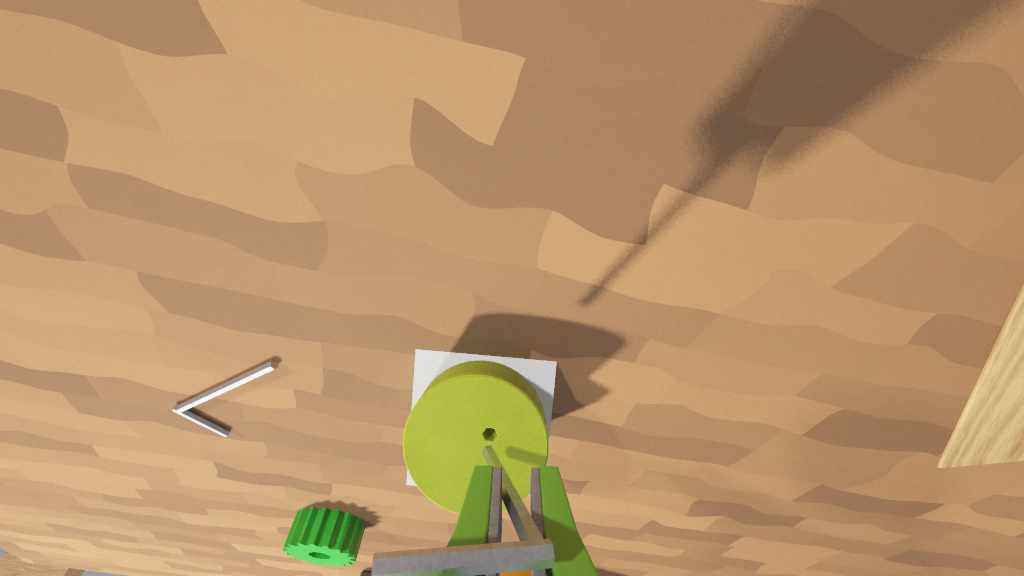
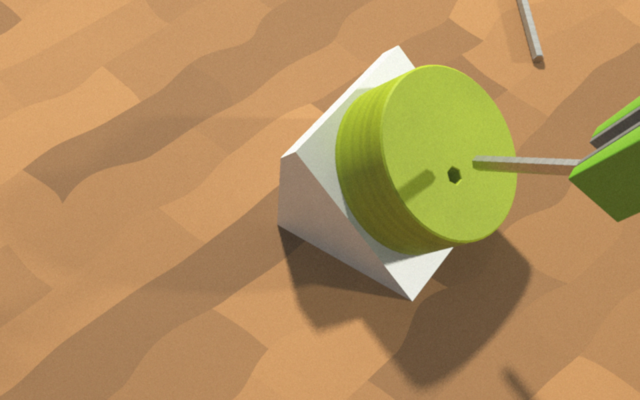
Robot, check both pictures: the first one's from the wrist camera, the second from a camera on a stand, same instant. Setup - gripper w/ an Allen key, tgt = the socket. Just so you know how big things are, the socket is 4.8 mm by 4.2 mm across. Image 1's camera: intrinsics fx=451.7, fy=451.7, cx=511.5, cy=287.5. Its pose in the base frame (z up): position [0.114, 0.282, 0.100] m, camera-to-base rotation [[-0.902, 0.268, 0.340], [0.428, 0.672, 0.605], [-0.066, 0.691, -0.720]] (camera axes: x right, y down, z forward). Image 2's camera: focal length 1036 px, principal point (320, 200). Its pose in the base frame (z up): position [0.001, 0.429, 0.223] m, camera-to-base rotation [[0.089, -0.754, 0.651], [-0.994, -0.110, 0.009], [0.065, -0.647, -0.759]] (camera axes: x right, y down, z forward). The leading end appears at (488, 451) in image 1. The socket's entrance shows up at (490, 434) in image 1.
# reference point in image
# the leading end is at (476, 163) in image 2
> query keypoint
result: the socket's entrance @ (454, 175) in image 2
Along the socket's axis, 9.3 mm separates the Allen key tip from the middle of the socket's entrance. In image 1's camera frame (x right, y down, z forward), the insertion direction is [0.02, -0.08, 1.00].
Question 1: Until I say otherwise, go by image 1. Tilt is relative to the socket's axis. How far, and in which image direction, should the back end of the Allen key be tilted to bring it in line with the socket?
8° to the left
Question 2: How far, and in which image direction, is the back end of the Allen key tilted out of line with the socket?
8° to the right
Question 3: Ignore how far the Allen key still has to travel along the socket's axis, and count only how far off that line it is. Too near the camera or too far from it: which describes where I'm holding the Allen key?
Too far from it.
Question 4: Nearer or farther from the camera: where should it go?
nearer
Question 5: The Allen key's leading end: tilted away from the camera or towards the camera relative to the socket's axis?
Away
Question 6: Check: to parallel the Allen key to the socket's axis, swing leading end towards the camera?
Yes
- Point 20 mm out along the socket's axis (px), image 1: (485, 463)
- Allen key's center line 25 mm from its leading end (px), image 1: (499, 474)
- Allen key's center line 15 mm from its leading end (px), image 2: (522, 165)
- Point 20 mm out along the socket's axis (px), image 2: (511, 156)
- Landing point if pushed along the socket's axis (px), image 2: (451, 171)
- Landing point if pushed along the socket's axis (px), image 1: (490, 438)
